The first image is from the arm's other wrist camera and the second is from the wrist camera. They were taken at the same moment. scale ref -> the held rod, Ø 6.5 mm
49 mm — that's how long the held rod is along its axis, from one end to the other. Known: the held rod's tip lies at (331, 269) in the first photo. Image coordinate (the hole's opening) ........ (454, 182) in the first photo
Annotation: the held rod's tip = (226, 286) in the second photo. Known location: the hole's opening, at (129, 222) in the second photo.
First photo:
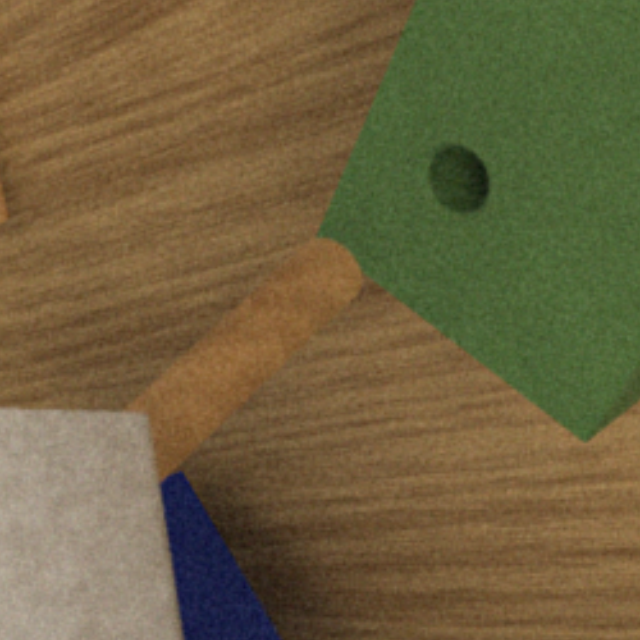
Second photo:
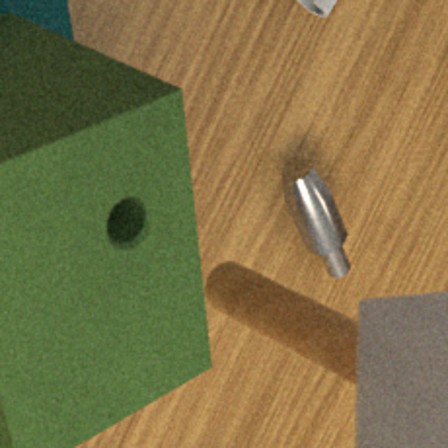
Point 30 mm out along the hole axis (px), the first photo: (255, 303)
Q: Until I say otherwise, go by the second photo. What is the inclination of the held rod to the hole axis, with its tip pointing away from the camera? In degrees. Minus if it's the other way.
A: 10
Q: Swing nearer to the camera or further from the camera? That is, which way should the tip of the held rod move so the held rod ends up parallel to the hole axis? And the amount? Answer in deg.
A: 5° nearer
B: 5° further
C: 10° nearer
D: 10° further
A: C
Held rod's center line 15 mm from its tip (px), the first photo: (230, 363)
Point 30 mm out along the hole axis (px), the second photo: (282, 306)
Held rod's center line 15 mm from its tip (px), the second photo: (297, 322)
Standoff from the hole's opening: 21.0 mm
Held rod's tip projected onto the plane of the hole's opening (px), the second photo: (123, 228)
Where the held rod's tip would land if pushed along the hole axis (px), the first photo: (466, 186)
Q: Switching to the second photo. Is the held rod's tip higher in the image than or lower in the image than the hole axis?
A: Lower
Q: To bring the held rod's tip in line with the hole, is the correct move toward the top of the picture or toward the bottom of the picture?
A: Up
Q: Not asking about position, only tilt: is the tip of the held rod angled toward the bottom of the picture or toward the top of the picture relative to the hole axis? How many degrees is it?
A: 1° down
